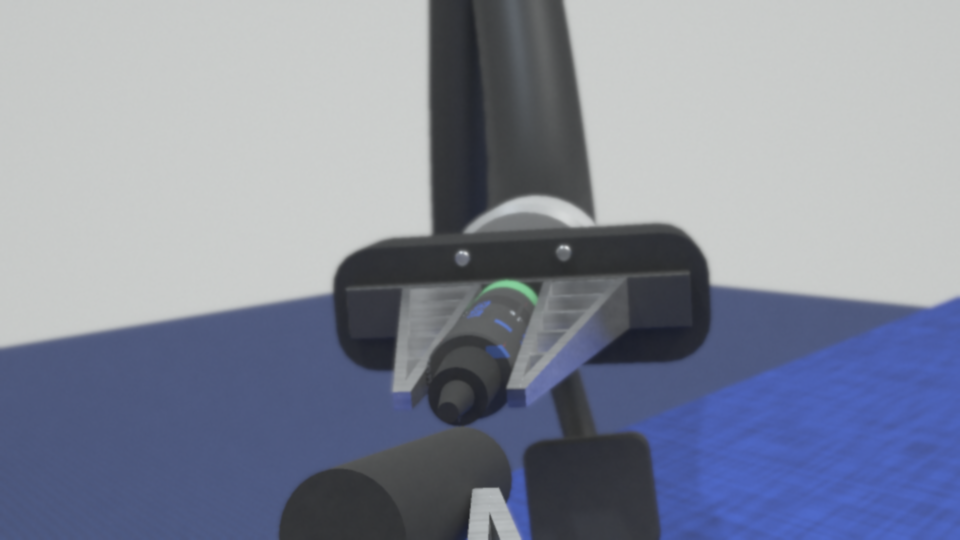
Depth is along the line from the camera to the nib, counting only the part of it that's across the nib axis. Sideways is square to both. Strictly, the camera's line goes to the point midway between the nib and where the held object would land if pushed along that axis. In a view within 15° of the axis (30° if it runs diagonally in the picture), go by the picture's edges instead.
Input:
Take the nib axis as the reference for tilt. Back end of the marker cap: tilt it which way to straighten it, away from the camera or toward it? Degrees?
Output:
Away from the camera, 6°

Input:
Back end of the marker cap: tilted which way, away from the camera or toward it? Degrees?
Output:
Toward the camera, 6°

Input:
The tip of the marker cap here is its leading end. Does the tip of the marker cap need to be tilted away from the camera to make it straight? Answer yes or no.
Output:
no

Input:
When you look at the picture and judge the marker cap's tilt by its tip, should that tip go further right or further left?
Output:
The tip should go further left.

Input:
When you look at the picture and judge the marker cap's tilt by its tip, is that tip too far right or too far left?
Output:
The tip is too far right.

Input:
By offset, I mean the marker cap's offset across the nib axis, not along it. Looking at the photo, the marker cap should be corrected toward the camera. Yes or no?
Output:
Yes

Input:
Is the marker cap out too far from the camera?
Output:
Yes

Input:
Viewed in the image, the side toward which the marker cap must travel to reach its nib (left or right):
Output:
Left

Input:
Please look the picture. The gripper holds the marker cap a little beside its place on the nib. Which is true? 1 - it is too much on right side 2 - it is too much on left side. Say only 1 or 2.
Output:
1

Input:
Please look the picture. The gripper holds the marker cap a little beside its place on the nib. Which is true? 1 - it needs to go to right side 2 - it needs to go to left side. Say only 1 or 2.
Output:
2
